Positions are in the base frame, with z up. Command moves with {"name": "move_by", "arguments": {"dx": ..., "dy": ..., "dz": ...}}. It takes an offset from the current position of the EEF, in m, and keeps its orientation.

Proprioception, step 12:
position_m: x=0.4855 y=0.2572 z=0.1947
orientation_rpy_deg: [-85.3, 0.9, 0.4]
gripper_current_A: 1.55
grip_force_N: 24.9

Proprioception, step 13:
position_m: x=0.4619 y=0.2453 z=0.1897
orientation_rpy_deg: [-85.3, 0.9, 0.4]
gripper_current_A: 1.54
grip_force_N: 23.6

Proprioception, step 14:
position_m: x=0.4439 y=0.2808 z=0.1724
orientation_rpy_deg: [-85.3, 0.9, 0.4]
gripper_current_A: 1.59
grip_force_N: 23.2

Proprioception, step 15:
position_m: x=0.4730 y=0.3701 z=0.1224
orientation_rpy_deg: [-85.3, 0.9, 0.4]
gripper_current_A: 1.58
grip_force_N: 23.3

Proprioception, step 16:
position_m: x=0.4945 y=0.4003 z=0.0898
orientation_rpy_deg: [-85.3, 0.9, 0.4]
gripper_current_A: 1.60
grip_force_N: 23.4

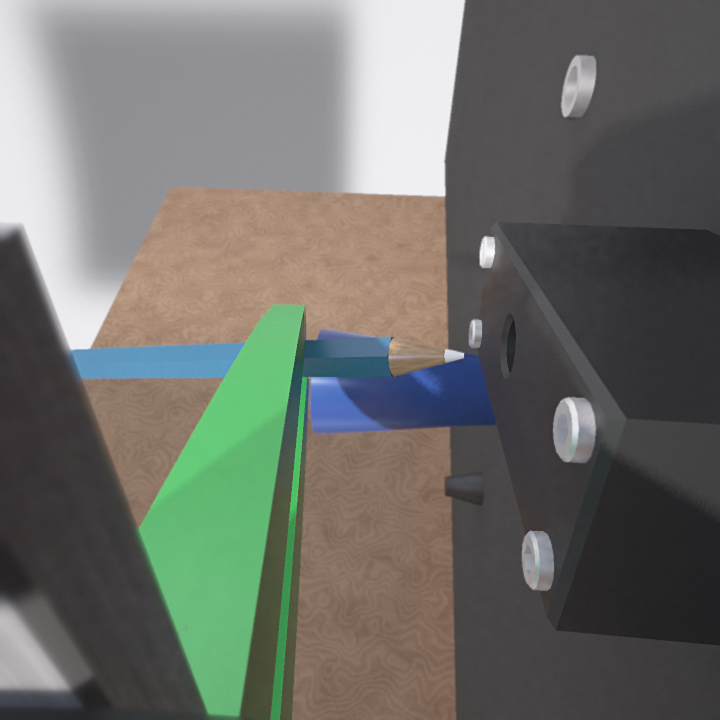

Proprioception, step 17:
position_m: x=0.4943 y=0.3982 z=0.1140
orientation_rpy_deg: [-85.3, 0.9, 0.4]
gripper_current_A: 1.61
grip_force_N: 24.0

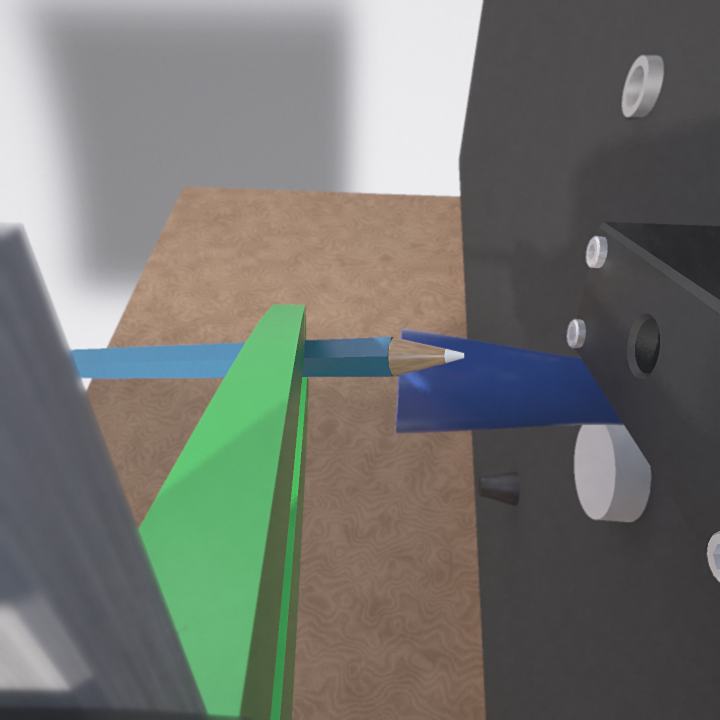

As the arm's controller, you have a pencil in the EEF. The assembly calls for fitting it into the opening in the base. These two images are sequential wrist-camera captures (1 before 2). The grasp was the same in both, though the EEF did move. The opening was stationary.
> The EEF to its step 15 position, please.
{"name": "move_by", "arguments": {"dx": -0.0213, "dy": -0.0281, "dz": 0.0084}}
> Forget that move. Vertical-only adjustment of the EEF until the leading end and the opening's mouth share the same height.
{"name": "move_by", "arguments": {"dx": 0.0000, "dy": 0.0000, "dz": -0.0314}}
